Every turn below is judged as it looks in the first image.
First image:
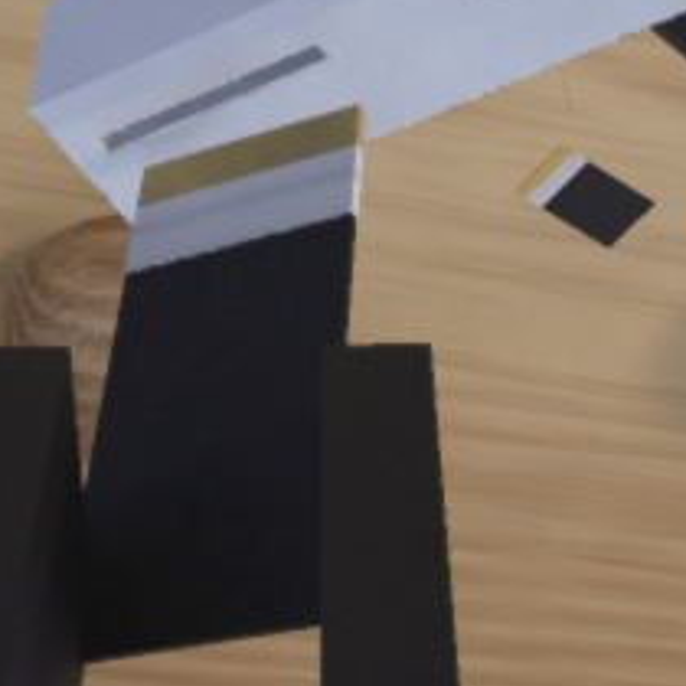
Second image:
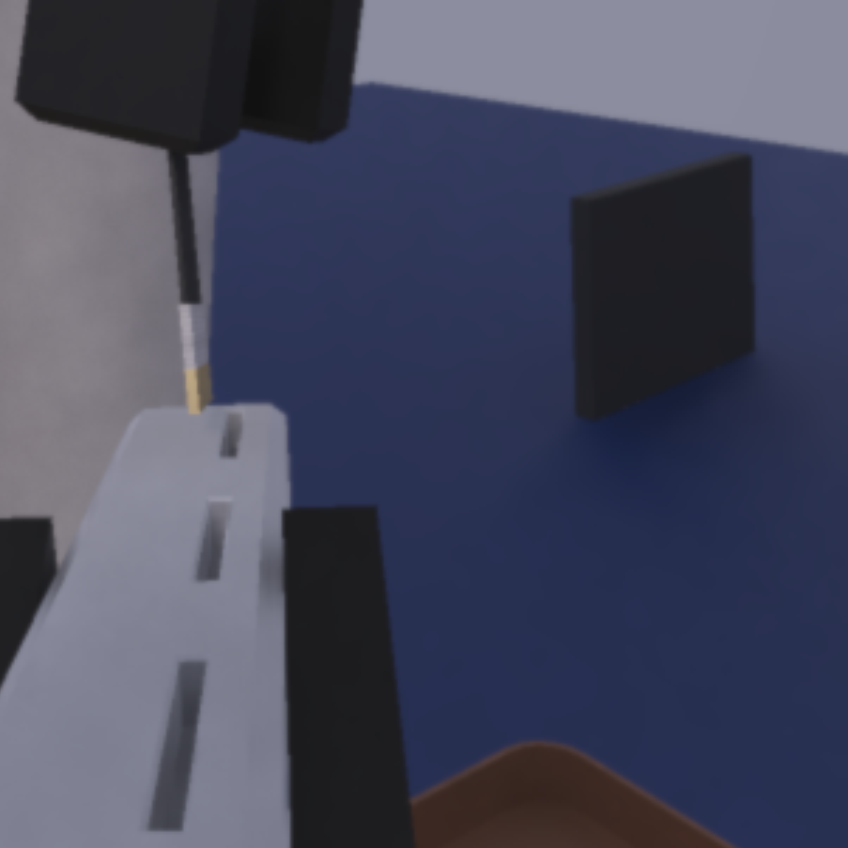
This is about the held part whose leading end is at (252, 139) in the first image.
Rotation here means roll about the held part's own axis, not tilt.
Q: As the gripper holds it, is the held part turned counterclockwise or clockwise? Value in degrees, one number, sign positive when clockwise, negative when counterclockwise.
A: -29

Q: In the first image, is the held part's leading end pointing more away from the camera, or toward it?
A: Away

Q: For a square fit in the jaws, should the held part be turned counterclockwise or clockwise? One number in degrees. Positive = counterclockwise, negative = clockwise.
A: -29
